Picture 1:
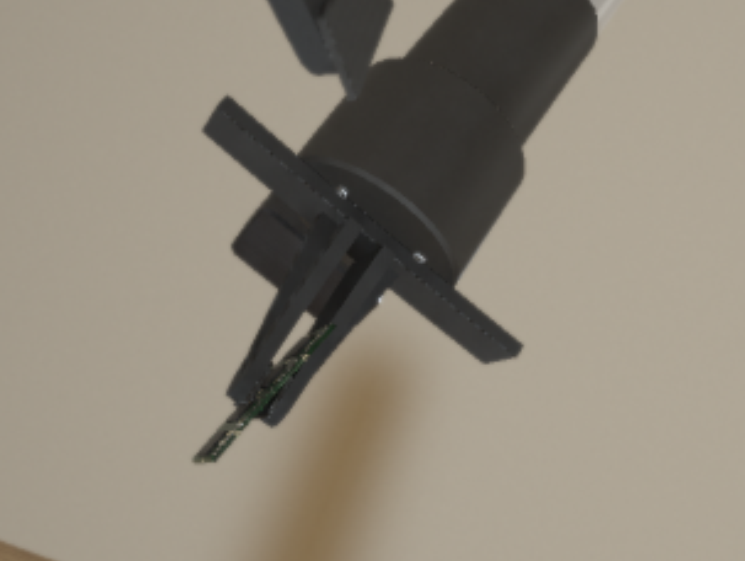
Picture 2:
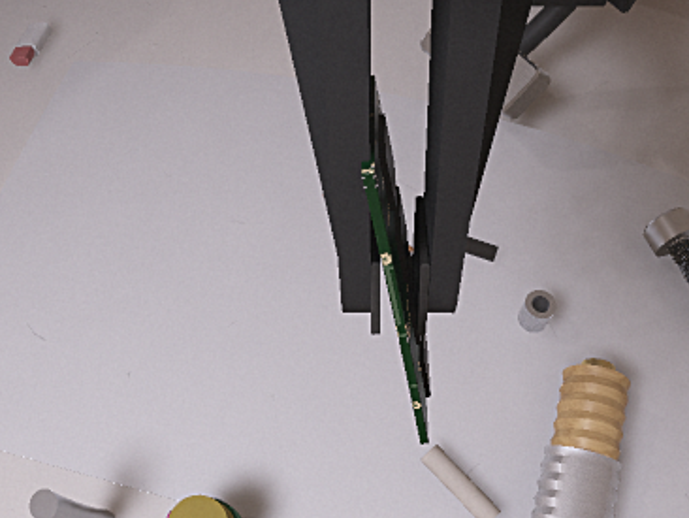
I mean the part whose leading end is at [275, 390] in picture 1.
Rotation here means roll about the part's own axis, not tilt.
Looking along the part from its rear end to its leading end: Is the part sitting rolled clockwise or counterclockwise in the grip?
counterclockwise
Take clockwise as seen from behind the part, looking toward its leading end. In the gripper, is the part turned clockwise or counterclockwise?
counterclockwise
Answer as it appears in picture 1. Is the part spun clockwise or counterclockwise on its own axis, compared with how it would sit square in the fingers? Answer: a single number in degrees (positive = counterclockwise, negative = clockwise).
-10
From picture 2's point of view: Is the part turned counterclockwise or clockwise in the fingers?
counterclockwise
